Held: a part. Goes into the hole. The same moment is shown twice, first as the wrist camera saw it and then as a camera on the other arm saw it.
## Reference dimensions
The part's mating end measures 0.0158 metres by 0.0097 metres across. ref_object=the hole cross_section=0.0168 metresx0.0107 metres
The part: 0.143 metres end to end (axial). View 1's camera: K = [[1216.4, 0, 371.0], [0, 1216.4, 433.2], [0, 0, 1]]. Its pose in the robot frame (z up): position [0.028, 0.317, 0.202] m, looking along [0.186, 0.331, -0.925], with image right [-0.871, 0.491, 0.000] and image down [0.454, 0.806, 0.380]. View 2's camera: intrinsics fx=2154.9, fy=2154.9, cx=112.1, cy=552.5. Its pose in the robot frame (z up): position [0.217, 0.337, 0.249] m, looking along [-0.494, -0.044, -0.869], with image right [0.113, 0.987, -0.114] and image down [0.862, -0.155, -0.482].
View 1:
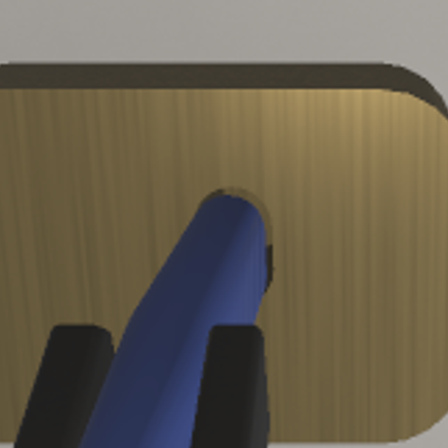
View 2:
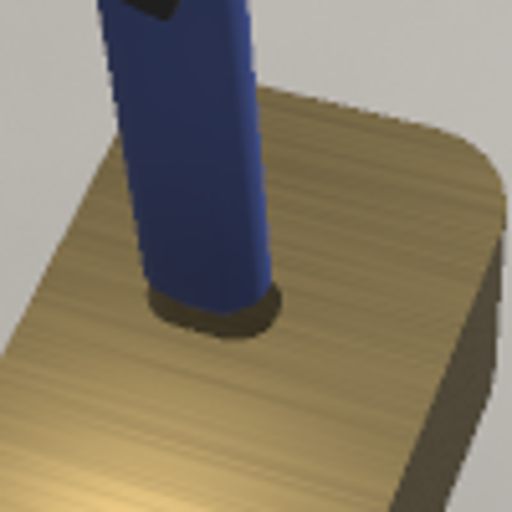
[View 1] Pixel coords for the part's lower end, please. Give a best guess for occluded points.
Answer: (232,246)
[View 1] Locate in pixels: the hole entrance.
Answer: (233,247)
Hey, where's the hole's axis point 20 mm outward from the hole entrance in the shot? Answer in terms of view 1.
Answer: (216,286)
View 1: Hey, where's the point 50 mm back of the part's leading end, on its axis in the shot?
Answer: (179,366)
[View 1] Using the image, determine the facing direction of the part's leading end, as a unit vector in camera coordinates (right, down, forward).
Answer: [0.00, -0.38, 0.93]
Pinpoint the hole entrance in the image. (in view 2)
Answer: (213,297)
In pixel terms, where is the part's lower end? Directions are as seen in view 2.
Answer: (209,290)
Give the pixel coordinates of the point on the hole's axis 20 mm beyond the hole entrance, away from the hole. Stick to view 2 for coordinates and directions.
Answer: (200,193)
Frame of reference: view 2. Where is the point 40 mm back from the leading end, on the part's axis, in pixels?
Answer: (180,64)
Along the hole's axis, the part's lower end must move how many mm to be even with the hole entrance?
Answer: 1.2 mm
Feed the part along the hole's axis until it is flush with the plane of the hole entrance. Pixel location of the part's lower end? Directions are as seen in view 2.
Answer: (210,296)
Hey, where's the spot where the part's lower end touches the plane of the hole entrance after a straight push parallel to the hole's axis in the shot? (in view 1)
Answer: (233,244)
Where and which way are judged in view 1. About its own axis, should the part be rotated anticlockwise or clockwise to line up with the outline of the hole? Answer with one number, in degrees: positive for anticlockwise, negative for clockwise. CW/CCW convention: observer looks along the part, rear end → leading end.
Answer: 0.0
